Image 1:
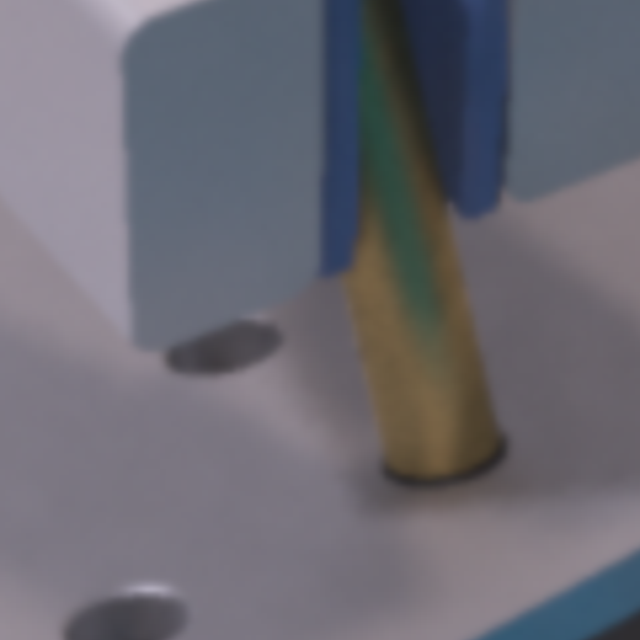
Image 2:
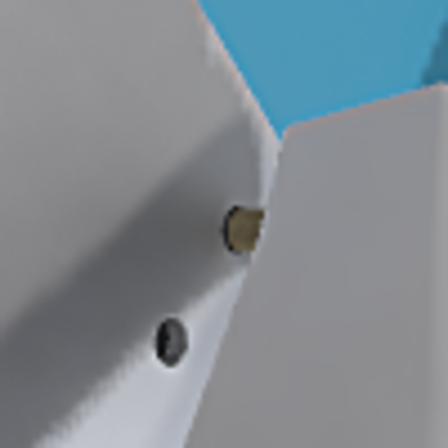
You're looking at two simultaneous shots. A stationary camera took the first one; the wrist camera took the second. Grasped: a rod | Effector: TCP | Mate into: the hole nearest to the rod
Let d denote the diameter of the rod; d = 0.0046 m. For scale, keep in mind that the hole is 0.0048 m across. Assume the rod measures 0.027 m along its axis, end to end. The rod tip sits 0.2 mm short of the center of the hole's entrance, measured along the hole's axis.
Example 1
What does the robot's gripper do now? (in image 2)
It's lined up and straight, so push it straight in.
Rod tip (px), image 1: [443, 451]
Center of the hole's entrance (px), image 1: [445, 454]
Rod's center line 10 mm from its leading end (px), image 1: [390, 225]
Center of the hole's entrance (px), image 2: [237, 229]
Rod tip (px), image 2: [239, 230]
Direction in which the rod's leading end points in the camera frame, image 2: [-0.86, -0.02, 0.51]
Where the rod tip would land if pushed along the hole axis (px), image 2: [238, 230]
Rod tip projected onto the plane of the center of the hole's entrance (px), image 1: [444, 455]
